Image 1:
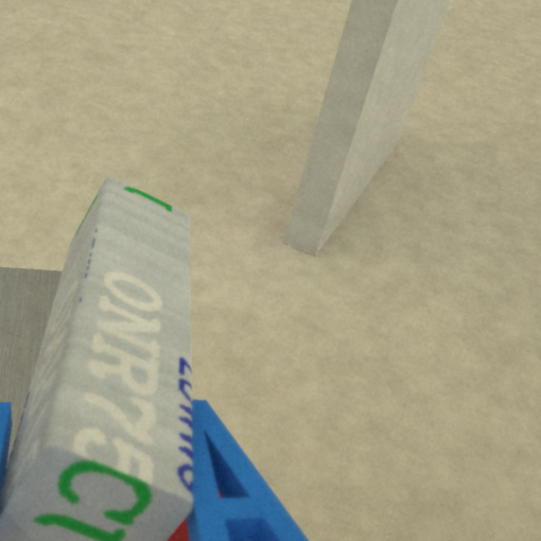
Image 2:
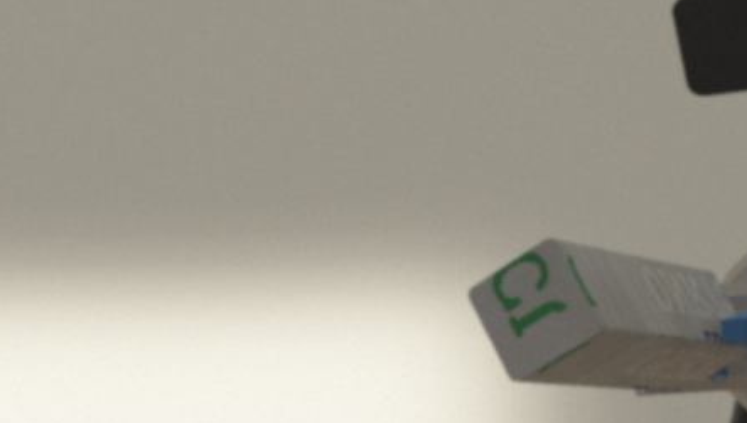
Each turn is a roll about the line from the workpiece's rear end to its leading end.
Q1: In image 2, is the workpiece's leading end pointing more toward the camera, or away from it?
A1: Toward
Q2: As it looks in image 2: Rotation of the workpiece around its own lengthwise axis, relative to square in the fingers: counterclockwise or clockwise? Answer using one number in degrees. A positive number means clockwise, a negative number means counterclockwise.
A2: -25
